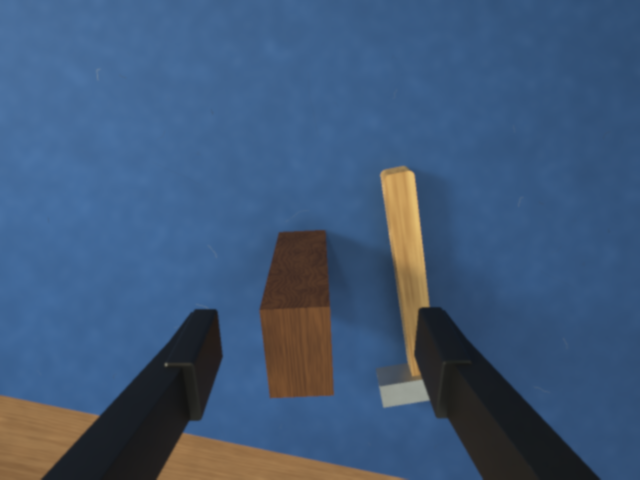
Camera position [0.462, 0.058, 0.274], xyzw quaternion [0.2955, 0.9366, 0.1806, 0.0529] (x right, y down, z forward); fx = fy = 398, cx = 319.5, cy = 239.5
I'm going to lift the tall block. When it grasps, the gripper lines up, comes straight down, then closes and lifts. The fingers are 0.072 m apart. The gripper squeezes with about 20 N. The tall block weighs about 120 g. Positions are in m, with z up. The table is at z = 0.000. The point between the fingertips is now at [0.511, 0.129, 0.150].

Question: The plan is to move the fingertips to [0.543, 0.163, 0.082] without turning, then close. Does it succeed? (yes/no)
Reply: yes

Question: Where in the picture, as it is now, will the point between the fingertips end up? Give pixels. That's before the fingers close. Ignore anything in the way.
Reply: [306, 330]
